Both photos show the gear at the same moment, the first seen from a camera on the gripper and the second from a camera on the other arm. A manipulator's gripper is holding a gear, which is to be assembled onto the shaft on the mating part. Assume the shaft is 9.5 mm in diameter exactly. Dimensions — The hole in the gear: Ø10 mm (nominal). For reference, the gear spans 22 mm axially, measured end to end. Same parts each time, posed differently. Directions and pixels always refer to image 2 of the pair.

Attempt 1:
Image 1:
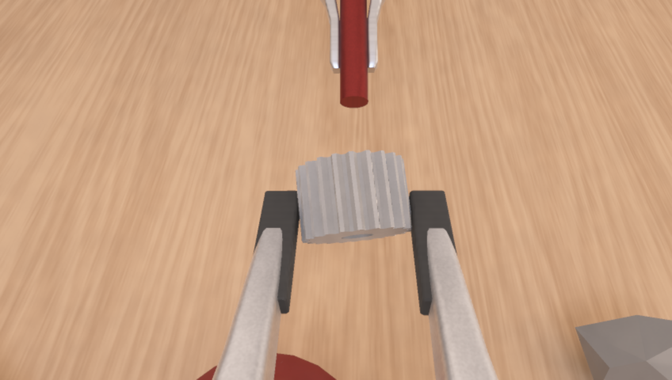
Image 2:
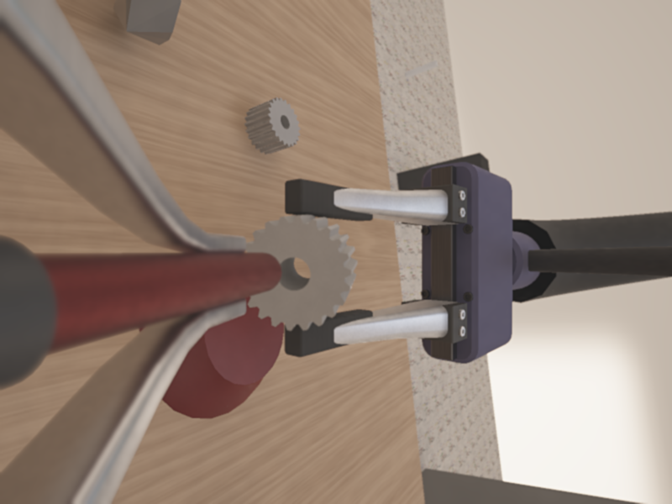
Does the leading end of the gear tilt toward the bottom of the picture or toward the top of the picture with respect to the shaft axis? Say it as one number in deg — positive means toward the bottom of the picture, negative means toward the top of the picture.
+6
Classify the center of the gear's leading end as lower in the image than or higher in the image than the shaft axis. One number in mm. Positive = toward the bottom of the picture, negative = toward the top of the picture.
+1.9
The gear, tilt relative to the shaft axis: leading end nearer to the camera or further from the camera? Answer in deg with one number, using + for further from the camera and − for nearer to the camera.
-1

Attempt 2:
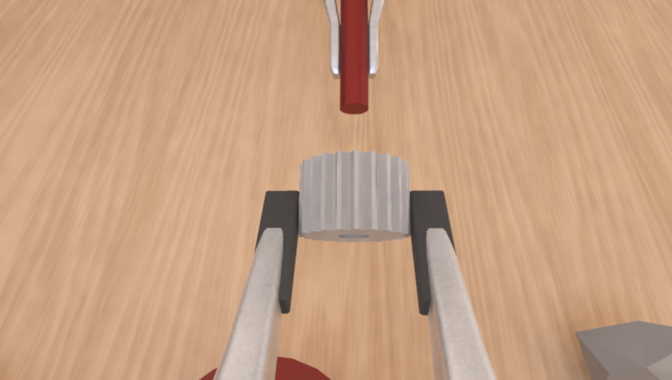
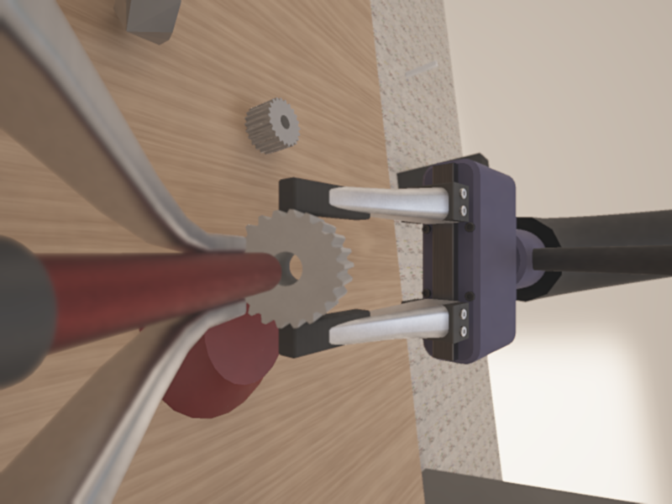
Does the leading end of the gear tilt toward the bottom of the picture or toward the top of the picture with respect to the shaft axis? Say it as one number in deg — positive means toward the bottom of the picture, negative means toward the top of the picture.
0
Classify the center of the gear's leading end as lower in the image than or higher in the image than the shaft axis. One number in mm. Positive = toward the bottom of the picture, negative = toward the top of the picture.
0.0
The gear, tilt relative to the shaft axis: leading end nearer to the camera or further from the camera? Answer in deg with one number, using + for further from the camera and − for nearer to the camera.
0

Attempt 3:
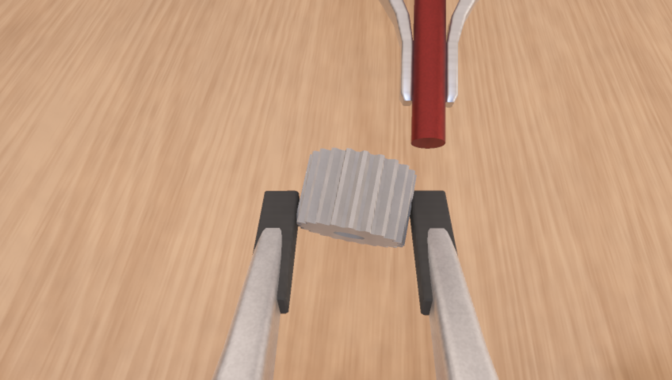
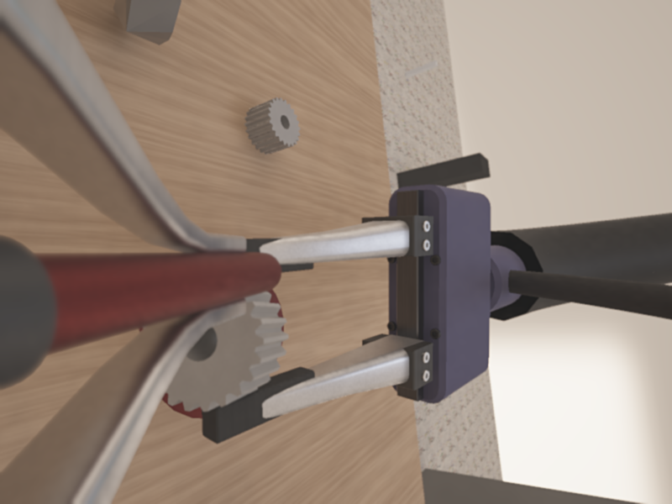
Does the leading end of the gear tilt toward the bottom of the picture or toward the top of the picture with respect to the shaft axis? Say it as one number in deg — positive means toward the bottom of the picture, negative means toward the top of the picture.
-8
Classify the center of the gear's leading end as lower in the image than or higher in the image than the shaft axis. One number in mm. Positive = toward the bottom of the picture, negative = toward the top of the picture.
+11.4
